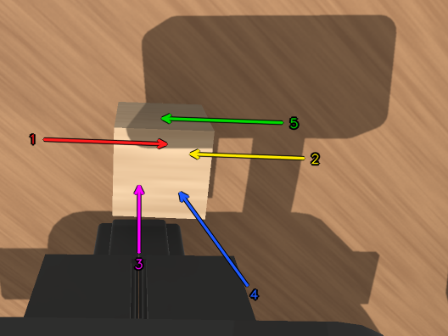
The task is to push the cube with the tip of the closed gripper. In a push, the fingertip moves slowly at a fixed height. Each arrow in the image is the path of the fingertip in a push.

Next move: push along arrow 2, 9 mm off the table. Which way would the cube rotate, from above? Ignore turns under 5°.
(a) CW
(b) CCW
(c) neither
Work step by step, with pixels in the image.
The push goes from (303, 158) to (191, 154).
In the image, it goes mostly left.
The center of mass is at (159, 157). Projected to the push's height, it's at (158, 152).
The push's line passes through the center of mass.
Pushing left, through the center of mass, slides it with almost no turn.
Answer: c
